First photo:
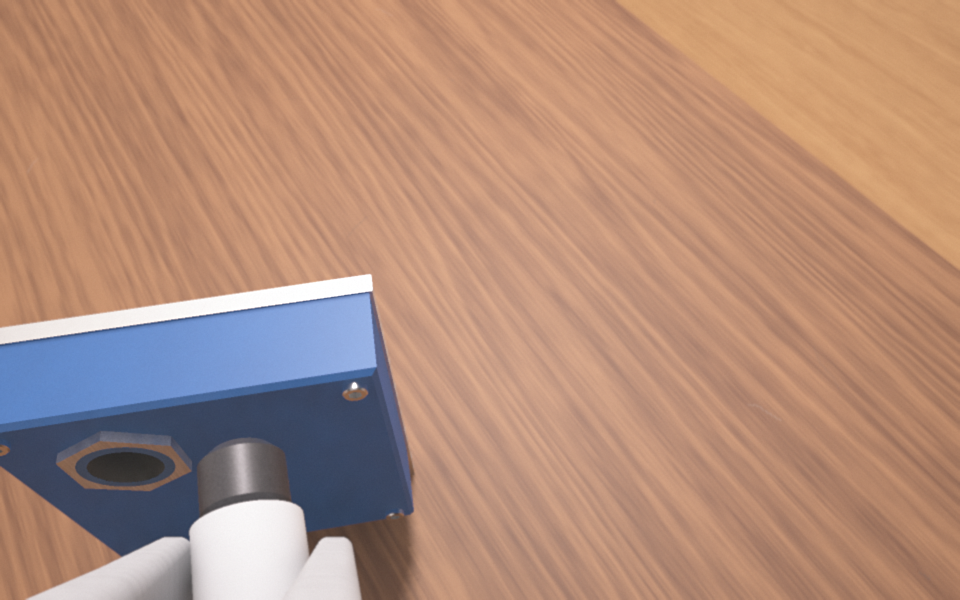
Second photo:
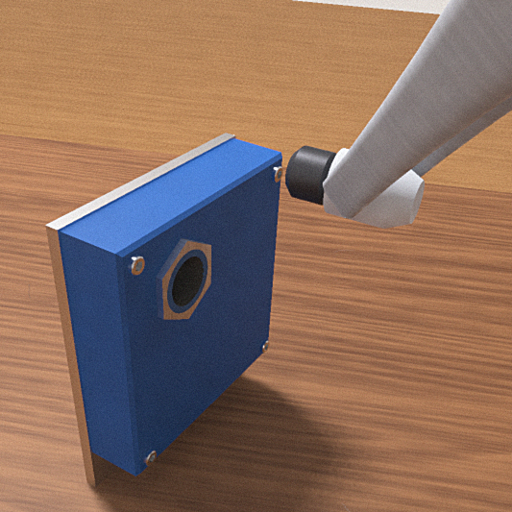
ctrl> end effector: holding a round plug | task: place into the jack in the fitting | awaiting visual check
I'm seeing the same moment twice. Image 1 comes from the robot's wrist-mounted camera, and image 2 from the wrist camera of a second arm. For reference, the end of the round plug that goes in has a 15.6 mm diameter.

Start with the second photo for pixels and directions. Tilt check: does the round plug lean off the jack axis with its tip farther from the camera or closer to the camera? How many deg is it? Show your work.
Tip at (292, 169)
30 mm back along its center line: (387, 194)
If it were straight, that would be at (384, 197)
The difference has a component of 2.9 px farther from the camera
At about 1.1 px/mm, that's 2.9 / 1.1 = 2.6 mm
Its tail end leans asin(2.6 / 30) = 5° that way, so its tip points closer to the camera
Answer: Closer, 5 deg

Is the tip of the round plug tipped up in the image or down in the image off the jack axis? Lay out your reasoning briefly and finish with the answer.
Tip at (292, 169)
30 mm back along its center line: (387, 194)
If it were straight, that would be at (384, 197)
The difference has a component of 4.9 px up in the image
At about 3.6 px/mm, that's 4.9 / 3.6 = 1.4 mm
Its tail end leans asin(1.4 / 30) = 3° that way, so its tip points down in the image
Answer: Down

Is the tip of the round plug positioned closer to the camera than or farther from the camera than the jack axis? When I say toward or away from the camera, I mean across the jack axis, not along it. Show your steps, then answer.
The second photo: tip at (292, 169), jack at (188, 281)
The first photo: tip at (240, 452), jack at (126, 467)
Let g be the gap along the axis, d the offset away from the second photo's camera, and s the offset downward in the second photo
s ≈ -41.6 mm
In the second photo it looks 16.8 mm out along the axis: 0.86 g + 0.5 d + 0.06 s = 16.8
In the first photo it looks 19.0 mm across the axis (right is positive): 0.99 d - 0.15 s = 19.0
Solving: g = 14.9 mm, d = 12.9 mm
Answer: Farther
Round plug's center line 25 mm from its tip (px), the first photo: (253, 586)
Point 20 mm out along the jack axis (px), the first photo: (116, 557)
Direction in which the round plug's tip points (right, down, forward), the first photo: [-0.26, -0.79, 0.55]
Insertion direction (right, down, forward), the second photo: [-0.85, -0.36, 0.38]
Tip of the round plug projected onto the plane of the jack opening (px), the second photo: (251, 157)
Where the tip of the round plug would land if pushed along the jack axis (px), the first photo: (242, 382)

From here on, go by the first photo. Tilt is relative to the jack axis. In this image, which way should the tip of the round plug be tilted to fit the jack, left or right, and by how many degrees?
Right, 5 degrees

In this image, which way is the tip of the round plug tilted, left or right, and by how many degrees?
Left, 5 degrees

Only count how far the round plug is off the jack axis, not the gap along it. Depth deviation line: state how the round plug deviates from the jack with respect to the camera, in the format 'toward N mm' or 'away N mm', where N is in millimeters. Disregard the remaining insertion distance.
toward 38.0 mm

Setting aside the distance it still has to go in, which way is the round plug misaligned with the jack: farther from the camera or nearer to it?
Nearer
